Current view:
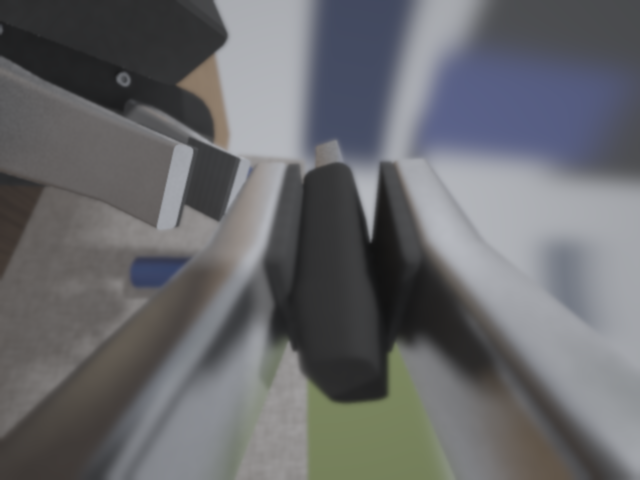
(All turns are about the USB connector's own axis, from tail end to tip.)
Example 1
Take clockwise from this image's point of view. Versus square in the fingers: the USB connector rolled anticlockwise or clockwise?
Anticlockwise
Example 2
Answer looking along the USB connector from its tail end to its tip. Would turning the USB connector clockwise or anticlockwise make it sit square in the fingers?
Clockwise
